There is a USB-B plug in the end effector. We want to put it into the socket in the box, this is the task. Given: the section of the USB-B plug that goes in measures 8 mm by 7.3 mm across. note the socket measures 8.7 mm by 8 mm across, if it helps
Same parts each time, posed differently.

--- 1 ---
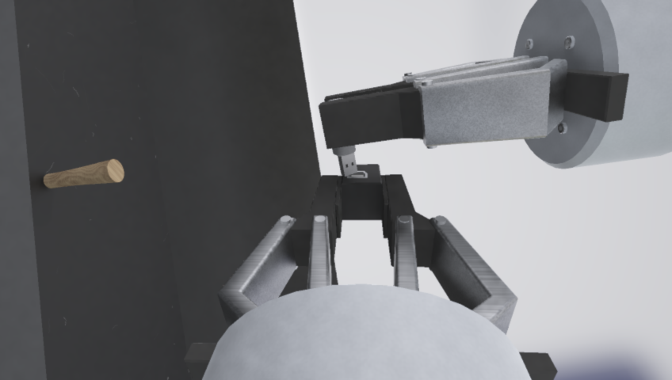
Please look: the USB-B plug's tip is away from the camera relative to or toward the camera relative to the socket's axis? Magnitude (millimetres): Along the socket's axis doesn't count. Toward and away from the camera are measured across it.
Away, 0.1 mm
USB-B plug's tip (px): (348, 173)
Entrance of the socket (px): (357, 174)

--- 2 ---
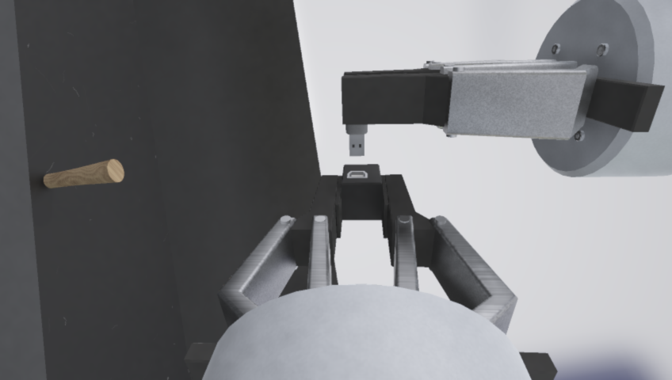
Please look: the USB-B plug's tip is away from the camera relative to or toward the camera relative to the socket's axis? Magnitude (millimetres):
0.0 mm
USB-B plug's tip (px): (357, 154)
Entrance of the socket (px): (357, 174)

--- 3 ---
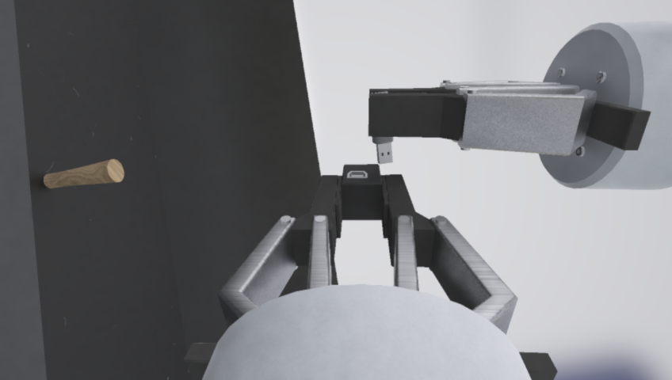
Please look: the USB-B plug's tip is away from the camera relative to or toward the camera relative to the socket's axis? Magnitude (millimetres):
Away, 15.5 mm
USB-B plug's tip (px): (384, 162)
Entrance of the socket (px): (357, 174)

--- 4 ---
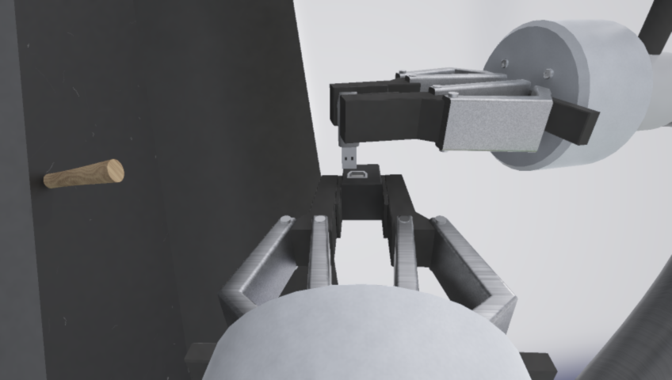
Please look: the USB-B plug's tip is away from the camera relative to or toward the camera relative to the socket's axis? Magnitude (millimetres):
Away, 1.0 mm
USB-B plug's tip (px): (349, 167)
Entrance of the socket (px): (357, 174)

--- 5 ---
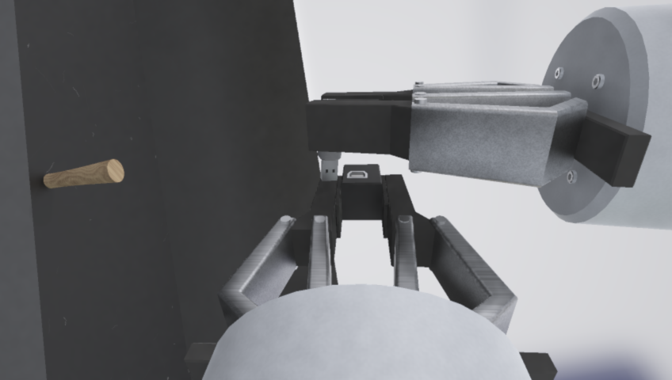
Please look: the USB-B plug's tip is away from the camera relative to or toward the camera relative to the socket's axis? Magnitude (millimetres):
Toward, 9.2 mm
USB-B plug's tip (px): (328, 178)
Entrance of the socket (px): (357, 174)

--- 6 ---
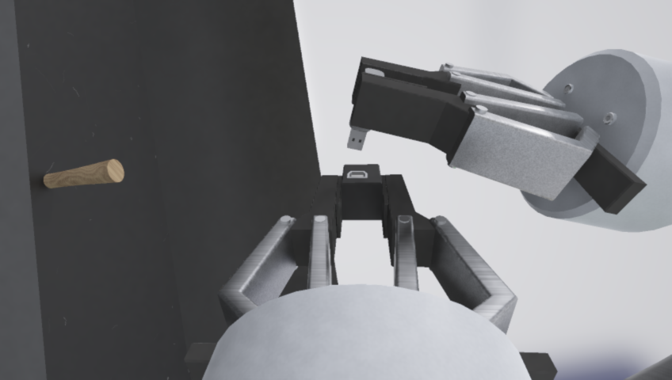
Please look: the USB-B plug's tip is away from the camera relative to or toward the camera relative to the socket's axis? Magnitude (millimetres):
0.0 mm
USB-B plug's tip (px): (354, 146)
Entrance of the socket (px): (357, 174)

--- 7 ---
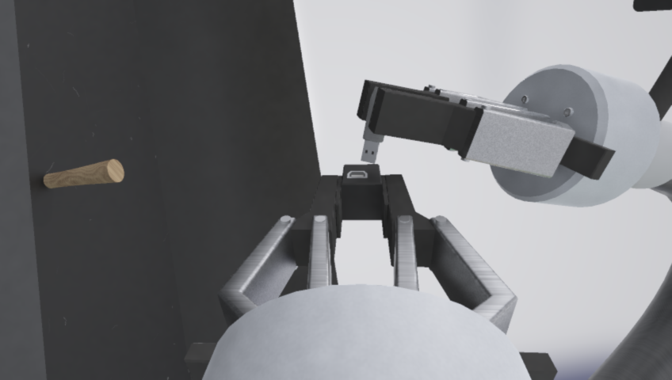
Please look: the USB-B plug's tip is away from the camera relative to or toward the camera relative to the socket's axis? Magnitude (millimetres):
Away, 6.3 mm
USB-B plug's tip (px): (368, 161)
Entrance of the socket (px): (357, 174)

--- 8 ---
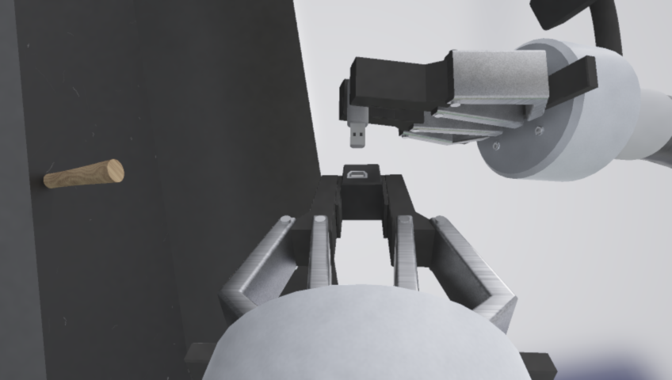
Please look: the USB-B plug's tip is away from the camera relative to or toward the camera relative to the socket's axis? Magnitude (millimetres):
Toward, 0.1 mm
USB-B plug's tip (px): (357, 146)
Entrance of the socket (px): (357, 174)
